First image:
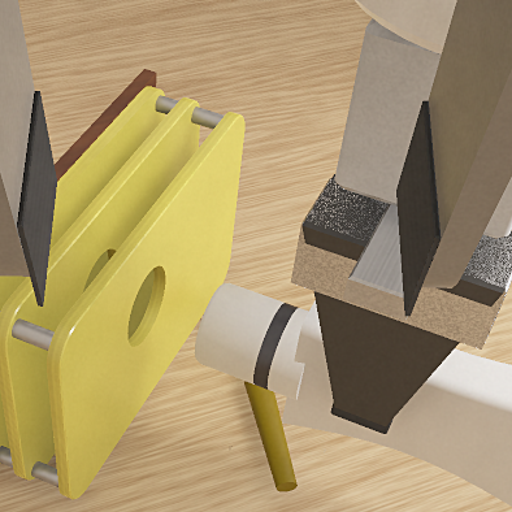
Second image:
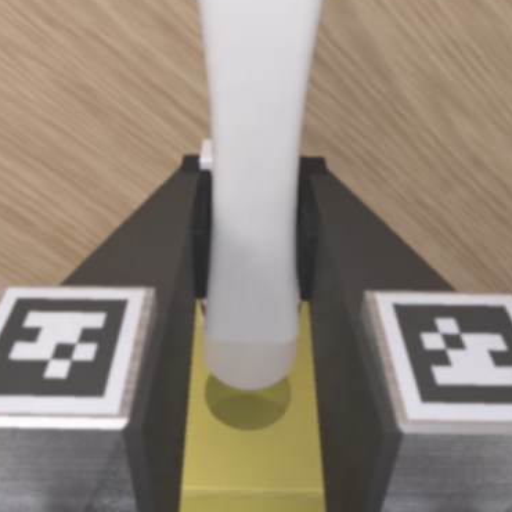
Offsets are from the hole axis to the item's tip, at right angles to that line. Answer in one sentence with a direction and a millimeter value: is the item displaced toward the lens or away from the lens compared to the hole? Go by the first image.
It is displaced 2.4 mm toward the lens.
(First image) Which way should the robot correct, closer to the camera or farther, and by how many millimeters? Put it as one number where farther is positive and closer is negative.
+2.4 mm
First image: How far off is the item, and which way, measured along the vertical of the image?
2.2 mm toward the top
